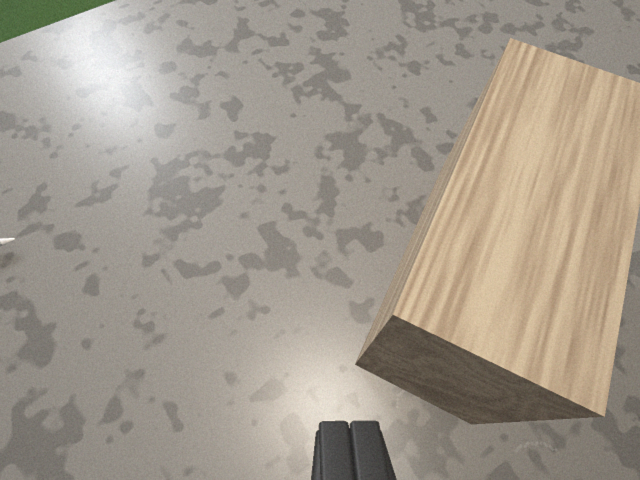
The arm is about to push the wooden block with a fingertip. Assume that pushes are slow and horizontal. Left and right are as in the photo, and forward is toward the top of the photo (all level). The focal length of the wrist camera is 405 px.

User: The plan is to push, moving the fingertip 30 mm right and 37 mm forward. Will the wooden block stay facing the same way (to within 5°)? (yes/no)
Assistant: yes
